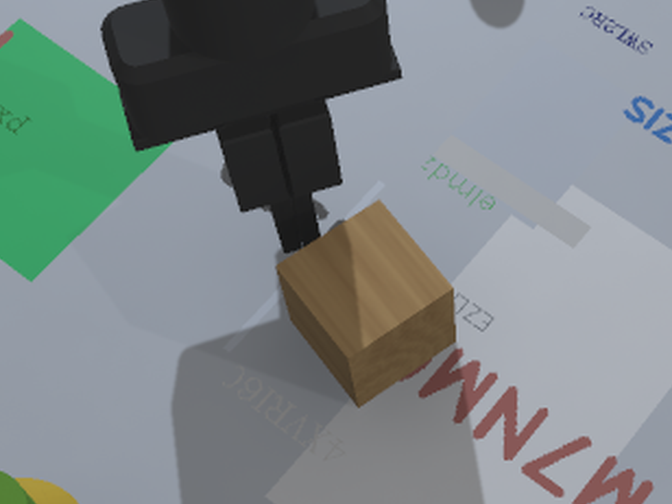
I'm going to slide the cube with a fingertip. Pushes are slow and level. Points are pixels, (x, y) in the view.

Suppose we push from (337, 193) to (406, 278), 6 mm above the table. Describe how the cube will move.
It slides, and turns clockwise by about 35° (seen from above).
